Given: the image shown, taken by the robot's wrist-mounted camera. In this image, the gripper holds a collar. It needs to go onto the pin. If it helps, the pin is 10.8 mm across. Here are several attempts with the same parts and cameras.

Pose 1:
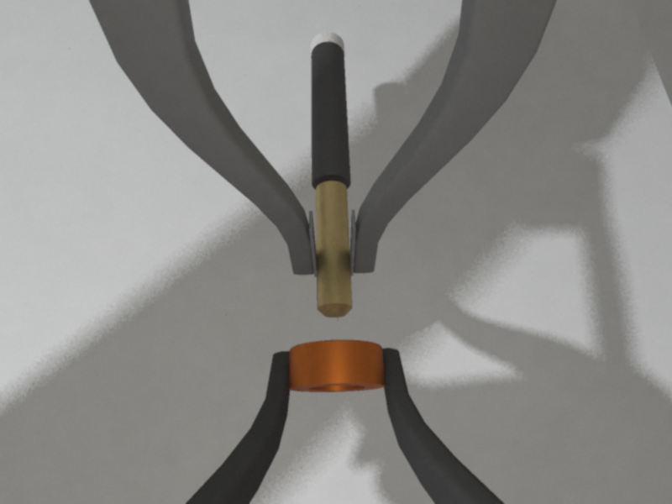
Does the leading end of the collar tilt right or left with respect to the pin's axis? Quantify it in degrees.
0°

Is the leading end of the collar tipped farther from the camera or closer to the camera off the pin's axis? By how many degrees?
0°
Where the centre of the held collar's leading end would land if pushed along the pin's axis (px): (334, 314)

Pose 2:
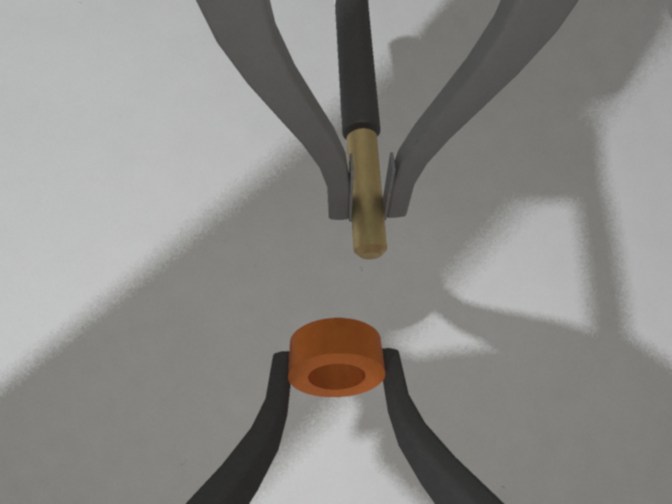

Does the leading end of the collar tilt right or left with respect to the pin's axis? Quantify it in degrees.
Left, 1°

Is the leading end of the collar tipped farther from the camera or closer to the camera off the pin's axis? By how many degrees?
Farther, 23°
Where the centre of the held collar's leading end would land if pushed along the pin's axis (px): (331, 257)

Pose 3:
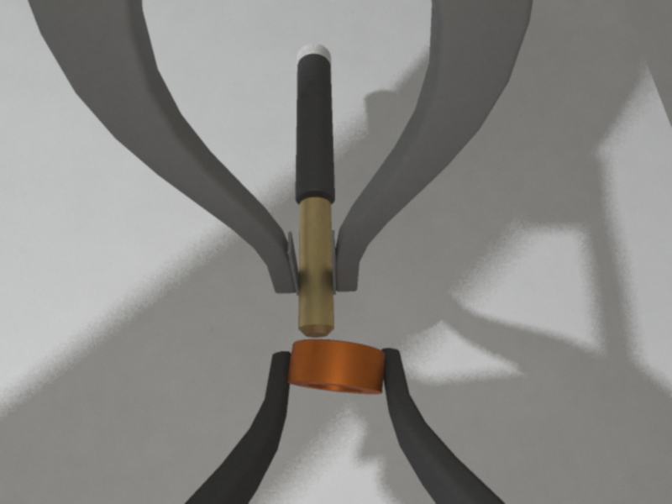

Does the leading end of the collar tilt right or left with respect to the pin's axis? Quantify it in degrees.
Right, 8°

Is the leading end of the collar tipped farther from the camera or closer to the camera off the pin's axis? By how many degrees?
Closer, 1°
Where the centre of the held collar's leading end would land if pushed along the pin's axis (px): (338, 334)

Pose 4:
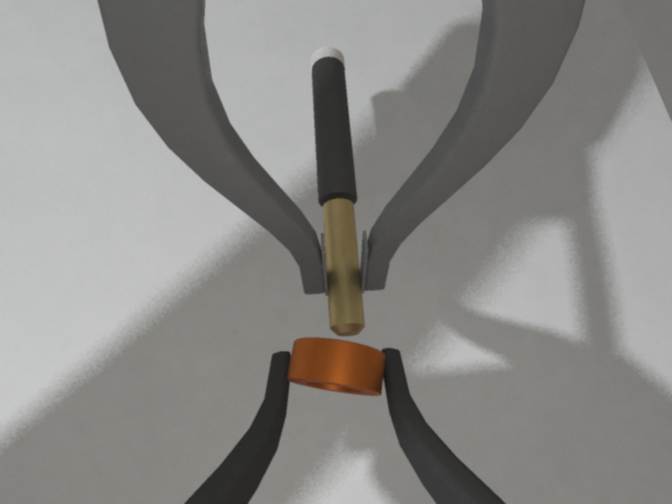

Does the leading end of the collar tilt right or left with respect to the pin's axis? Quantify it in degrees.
Right, 12°

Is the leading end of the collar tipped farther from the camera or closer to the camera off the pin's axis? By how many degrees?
0°
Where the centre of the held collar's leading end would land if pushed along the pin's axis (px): (338, 332)

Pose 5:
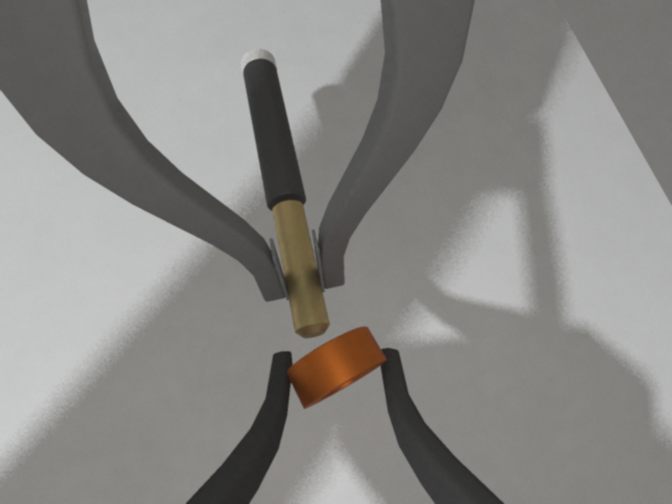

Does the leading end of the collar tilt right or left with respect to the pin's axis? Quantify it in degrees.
Left, 16°

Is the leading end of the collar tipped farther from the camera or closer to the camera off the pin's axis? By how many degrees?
Closer, 1°
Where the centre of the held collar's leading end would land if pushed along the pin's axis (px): (323, 331)

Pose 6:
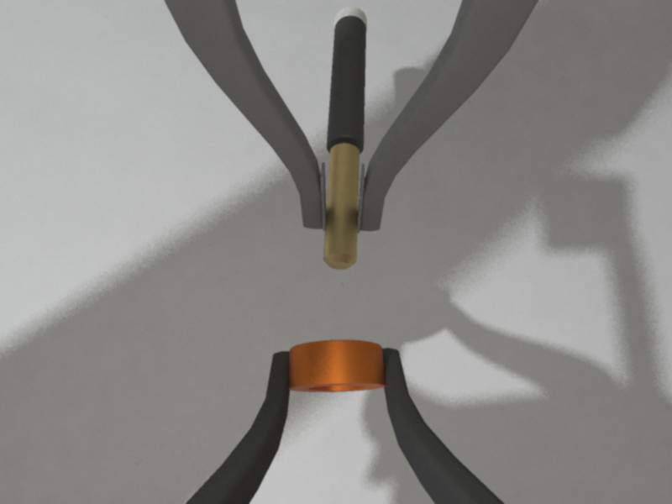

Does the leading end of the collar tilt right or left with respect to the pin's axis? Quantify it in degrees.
Left, 4°

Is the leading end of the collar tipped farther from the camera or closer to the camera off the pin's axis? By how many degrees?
0°
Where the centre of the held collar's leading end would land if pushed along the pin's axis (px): (339, 265)

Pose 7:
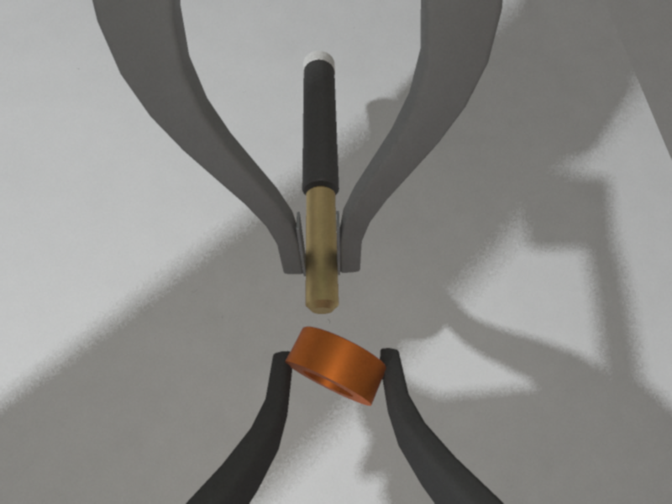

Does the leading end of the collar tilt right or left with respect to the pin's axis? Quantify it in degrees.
Right, 27°

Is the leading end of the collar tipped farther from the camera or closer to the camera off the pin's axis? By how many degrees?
Closer, 1°
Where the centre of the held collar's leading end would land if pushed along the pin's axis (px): (342, 304)

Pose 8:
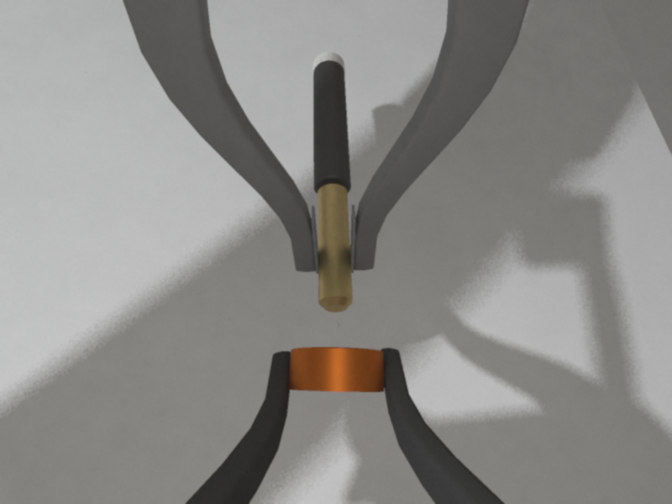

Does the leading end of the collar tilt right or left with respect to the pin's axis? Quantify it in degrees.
Right, 3°

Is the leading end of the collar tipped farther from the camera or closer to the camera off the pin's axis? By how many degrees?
Closer, 10°
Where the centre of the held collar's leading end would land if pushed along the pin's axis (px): (335, 306)
